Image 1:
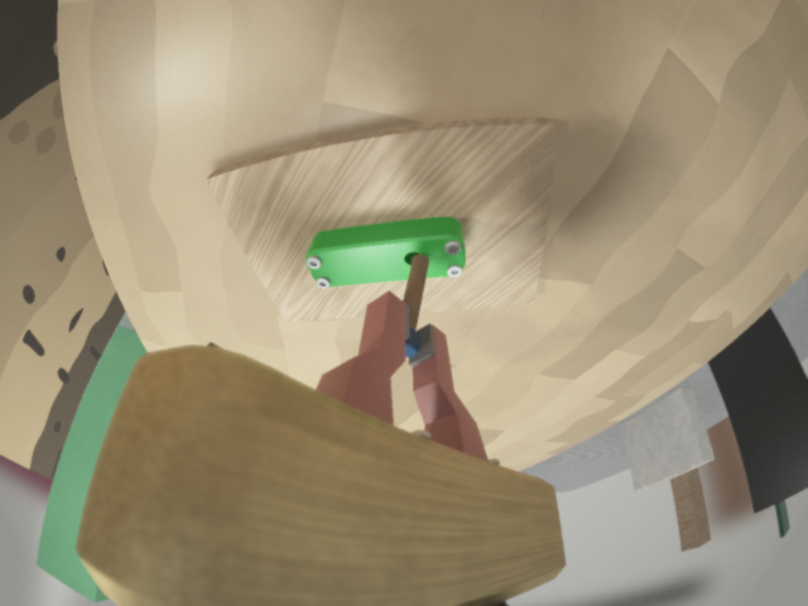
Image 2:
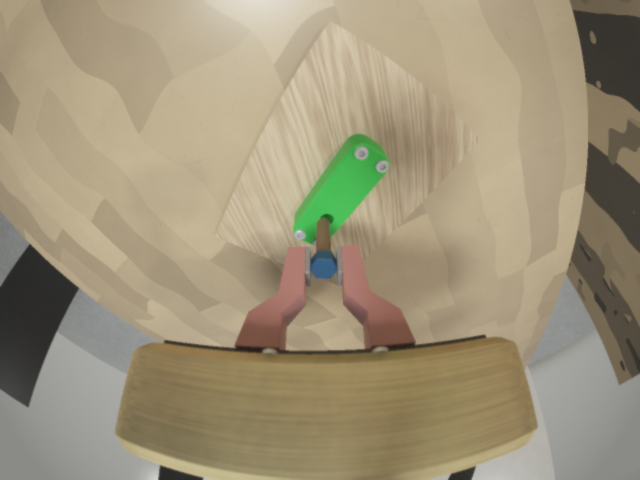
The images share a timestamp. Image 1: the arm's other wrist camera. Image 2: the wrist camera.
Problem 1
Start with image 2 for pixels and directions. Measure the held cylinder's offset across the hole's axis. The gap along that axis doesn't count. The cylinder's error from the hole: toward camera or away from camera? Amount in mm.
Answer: Away from camera, 3 mm.
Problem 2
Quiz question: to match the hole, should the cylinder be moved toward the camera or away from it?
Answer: Toward it
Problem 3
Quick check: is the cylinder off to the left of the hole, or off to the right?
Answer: It's off to the left.
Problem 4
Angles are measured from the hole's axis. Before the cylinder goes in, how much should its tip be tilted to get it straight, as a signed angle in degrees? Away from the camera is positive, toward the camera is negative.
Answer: -12°
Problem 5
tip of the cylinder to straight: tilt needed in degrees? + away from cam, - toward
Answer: -12°
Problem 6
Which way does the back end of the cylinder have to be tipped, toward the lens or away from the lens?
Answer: Away from the lens
